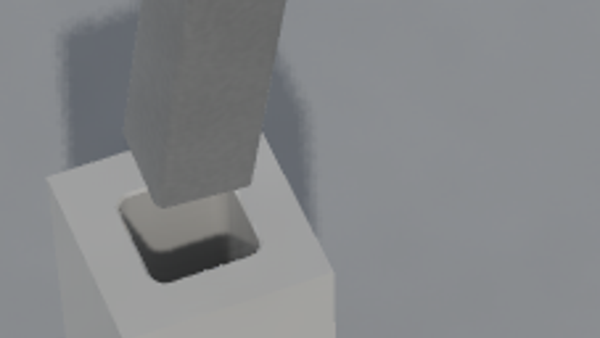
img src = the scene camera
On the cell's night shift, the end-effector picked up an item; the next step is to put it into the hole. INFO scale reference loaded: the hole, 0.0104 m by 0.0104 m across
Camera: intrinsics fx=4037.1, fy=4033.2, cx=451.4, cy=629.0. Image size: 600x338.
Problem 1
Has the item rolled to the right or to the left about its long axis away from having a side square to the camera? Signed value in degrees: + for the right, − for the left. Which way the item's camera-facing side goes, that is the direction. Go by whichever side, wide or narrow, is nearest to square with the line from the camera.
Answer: +29

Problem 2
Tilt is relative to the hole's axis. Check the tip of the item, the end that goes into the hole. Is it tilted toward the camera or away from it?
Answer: Away from it

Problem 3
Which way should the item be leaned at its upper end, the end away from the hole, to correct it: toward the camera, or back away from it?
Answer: Back away from it

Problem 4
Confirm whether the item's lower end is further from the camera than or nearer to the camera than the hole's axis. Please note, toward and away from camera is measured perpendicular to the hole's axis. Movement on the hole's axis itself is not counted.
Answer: nearer

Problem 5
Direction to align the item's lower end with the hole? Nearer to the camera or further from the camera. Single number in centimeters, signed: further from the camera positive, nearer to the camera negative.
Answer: +0.09

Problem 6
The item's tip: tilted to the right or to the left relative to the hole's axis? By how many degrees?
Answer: 8° left

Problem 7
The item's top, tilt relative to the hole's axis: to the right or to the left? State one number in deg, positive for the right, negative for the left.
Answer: +8
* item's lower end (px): (187,157)
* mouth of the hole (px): (189,224)
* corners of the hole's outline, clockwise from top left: (114,199), (222,164), (264,249), (155,284)
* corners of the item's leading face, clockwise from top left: (119,128), (217,103), (254,186), (156,212)
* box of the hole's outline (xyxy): [114, 164, 264, 284]
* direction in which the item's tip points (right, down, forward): [-0.15, 0.47, 0.87]
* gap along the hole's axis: 1.04 cm
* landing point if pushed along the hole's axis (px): (192,231)
